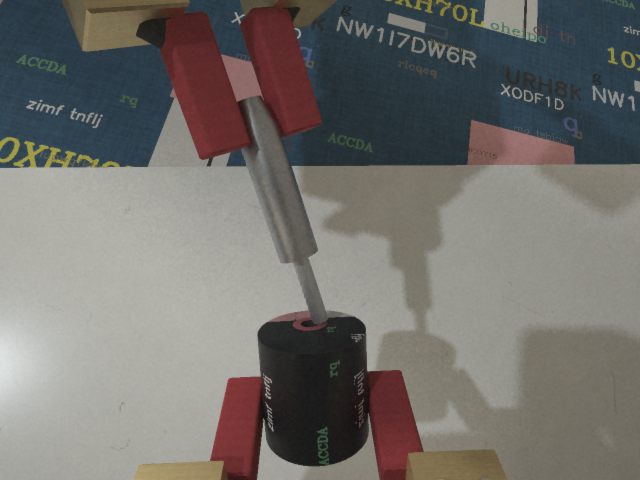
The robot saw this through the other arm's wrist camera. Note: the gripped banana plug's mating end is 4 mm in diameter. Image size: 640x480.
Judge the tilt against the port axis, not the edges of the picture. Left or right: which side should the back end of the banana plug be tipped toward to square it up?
Right
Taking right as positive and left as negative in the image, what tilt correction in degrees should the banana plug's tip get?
-14.5°
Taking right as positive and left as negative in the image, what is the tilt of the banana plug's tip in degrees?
14.5°
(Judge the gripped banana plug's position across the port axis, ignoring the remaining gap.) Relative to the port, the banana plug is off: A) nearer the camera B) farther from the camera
A
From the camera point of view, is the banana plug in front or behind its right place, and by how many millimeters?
In front, 1.4 mm
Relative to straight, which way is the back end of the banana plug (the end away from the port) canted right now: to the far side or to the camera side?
Camera side
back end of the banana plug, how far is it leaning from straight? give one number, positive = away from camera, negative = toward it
-2.5°
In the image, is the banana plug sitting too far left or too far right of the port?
Right
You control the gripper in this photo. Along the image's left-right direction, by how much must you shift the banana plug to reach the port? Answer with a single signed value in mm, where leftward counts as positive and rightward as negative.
+2.8 mm
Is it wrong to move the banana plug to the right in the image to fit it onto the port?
Yes
